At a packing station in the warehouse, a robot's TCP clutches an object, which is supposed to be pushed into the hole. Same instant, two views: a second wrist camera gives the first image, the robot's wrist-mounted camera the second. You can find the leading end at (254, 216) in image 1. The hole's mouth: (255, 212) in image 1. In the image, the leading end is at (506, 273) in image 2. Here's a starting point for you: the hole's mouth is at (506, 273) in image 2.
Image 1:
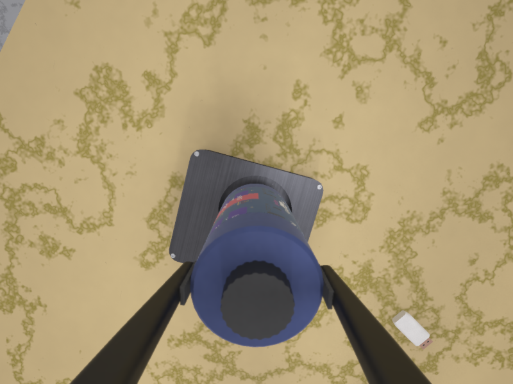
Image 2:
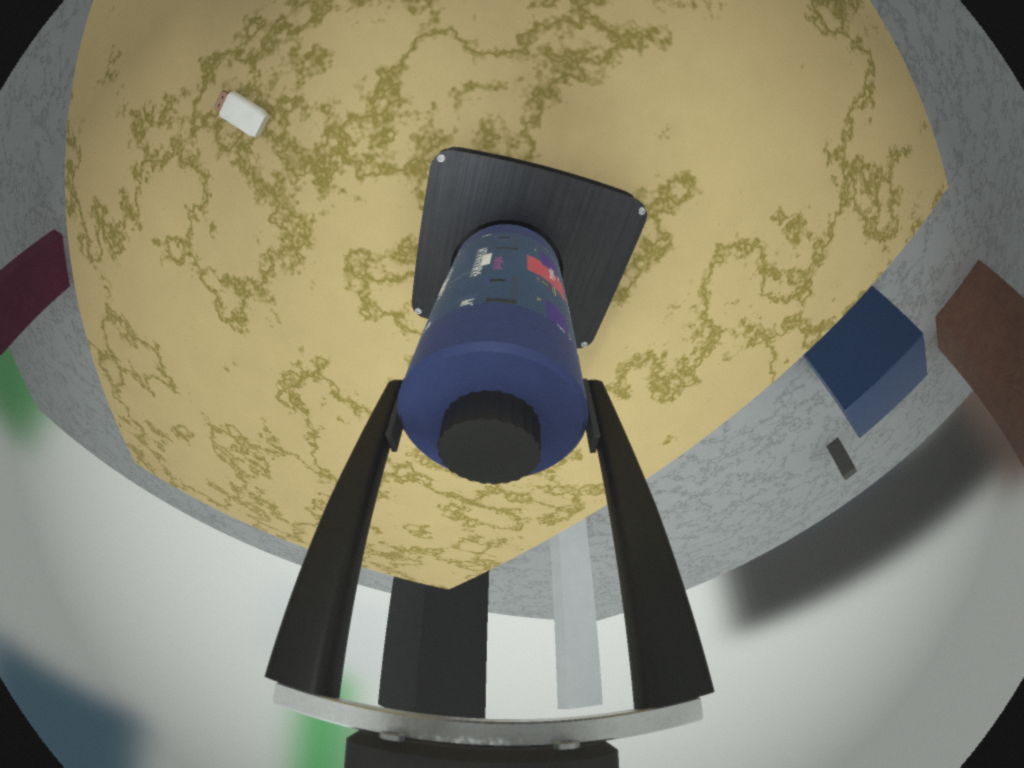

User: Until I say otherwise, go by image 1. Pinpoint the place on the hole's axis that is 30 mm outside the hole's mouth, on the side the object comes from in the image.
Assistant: (254, 220)
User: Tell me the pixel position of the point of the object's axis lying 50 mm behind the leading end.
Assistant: (255, 235)
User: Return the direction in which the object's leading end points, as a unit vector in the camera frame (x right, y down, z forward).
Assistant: [-0.01, -0.19, 0.98]
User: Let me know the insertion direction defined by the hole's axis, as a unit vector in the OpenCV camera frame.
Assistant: [0.01, -0.15, 0.99]
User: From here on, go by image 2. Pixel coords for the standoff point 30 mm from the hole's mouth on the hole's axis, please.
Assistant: (505, 296)
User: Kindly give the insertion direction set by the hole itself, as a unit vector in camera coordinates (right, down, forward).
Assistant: [0.00, -0.68, 0.74]
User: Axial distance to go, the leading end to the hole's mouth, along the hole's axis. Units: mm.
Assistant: 6.7 mm
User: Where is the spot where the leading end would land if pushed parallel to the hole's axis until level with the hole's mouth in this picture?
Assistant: (506, 269)
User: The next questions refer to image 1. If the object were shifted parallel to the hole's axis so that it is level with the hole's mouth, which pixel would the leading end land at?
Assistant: (255, 215)
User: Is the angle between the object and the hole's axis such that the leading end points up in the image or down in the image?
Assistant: up
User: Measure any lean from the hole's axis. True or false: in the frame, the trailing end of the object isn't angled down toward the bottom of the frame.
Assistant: False
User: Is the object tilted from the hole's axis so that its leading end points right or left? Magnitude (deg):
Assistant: left, 1°
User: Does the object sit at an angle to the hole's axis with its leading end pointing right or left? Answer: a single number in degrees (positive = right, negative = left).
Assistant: -1
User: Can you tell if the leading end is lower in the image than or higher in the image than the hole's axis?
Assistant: lower
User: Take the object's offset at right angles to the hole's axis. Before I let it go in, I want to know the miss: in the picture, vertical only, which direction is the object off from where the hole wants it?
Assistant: Down
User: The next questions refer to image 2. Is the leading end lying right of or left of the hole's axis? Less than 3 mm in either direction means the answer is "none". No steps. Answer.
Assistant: none
